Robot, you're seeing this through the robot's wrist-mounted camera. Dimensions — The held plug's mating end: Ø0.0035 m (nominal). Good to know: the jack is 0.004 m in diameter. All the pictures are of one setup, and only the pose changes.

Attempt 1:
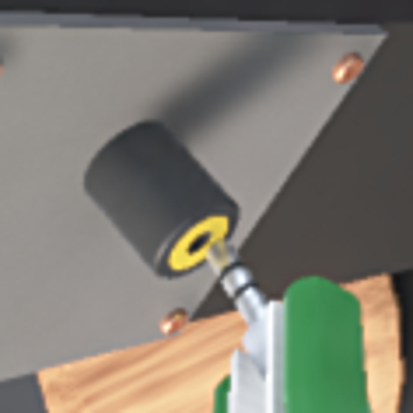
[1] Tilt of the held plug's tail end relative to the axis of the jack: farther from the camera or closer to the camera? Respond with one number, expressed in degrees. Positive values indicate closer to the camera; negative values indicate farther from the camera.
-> 11
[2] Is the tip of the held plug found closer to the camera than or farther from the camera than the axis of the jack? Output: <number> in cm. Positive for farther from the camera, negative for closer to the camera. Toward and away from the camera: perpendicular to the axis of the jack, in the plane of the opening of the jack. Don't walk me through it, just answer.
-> 0.4
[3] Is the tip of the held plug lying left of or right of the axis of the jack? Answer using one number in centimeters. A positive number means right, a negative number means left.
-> 0.1
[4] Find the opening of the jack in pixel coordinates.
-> (199, 242)
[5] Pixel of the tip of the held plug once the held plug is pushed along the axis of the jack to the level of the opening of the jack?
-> (214, 244)
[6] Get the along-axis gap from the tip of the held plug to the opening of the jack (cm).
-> 0.0 cm

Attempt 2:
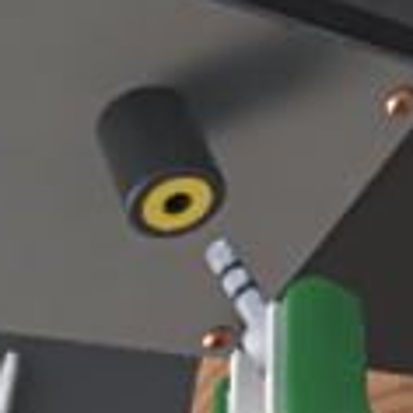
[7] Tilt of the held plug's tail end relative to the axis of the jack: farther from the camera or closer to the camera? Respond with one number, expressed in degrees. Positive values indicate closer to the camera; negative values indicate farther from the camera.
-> -5
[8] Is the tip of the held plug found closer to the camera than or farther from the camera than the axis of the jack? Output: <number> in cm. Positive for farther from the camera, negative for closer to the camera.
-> 0.3
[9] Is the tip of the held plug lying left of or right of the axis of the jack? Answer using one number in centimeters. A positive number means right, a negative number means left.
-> 0.2
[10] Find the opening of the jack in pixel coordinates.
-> (177, 203)
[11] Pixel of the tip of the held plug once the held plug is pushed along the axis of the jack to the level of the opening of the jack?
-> (200, 209)
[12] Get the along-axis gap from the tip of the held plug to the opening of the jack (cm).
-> 0.7 cm

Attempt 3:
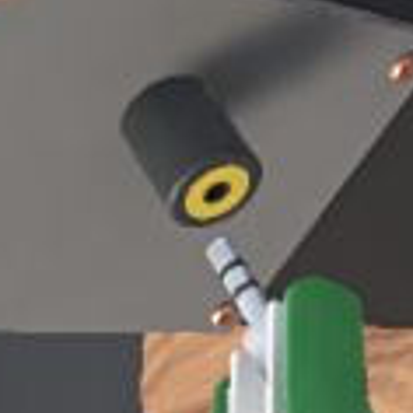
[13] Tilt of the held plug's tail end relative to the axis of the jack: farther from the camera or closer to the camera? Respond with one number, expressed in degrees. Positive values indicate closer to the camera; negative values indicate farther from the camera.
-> -2
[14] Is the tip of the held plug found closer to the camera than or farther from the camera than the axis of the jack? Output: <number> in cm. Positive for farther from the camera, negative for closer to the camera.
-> 0.1
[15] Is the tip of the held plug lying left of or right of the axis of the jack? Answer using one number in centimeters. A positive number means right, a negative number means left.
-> -0.3
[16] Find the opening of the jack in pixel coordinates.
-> (217, 192)
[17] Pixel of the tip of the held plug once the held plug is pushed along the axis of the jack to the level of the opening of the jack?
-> (195, 210)
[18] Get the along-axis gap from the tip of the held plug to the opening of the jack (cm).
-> 0.6 cm

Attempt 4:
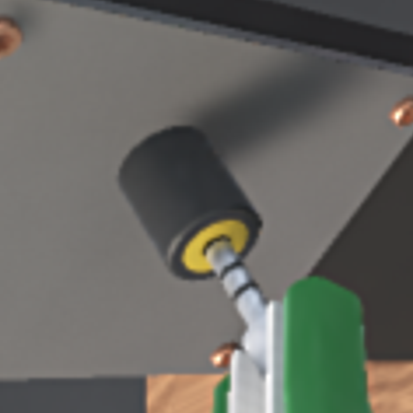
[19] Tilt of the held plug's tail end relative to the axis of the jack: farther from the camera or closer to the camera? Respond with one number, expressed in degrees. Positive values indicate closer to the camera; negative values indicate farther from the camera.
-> 0
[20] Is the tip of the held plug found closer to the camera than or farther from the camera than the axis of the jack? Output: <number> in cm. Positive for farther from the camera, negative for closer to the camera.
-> 0.0
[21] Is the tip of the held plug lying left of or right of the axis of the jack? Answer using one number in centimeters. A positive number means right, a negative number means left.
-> 0.0
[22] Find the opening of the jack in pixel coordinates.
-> (216, 246)
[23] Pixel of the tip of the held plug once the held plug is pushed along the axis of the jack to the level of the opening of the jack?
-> (216, 246)
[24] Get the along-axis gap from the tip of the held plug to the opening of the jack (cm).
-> 0.0 cm

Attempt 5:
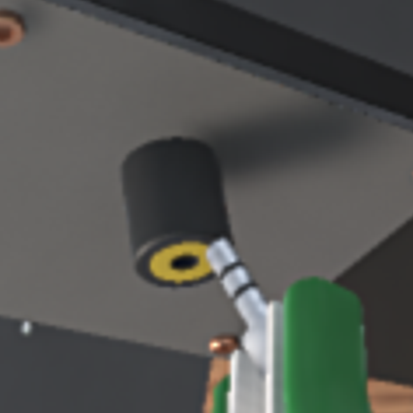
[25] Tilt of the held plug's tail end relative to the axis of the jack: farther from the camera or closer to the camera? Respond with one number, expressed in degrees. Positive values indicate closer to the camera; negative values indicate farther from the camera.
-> 4
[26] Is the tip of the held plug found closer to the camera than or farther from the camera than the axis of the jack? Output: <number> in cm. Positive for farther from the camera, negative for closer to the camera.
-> -0.5
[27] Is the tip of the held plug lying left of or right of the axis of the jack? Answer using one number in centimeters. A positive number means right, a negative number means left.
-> 0.4
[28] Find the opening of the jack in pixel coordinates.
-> (184, 262)
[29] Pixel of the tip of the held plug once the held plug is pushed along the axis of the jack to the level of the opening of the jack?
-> (214, 234)
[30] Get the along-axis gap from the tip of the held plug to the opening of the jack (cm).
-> 0.2 cm

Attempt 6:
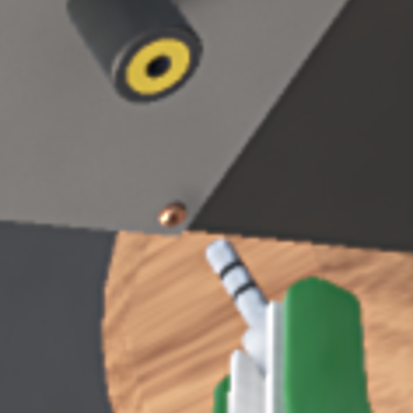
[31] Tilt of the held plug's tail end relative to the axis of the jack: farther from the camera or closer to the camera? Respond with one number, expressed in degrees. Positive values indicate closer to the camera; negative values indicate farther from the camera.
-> -1
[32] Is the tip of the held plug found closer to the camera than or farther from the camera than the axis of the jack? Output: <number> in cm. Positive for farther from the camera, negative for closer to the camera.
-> 0.4
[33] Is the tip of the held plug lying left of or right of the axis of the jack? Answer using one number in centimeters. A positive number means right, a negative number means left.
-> -0.6
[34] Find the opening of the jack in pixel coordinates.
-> (158, 66)
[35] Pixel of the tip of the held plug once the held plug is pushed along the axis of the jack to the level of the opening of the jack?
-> (130, 109)
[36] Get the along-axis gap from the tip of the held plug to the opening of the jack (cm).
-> 2.6 cm
